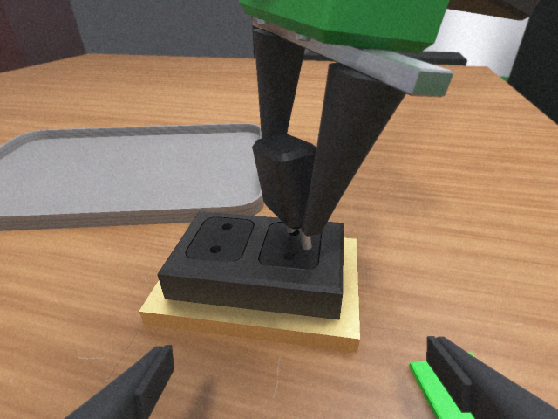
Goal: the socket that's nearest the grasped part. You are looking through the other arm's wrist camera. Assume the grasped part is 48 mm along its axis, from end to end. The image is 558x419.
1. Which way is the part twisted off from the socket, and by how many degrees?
Counterclockwise, 32°
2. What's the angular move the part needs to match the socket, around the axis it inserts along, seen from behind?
32 degrees clockwise
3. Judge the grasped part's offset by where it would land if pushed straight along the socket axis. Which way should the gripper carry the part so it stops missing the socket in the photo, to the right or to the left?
It should carry it to the left.
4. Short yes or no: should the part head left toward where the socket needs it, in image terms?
Yes
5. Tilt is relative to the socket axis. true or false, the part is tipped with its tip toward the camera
true
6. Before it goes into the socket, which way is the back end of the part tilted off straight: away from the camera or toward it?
The back end is tilted 7° away from the camera.
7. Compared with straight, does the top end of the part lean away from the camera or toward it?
away
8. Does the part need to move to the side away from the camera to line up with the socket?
Yes
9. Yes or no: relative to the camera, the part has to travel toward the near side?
No
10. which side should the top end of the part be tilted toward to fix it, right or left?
right
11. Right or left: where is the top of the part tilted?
left
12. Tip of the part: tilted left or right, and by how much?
Right by 9°
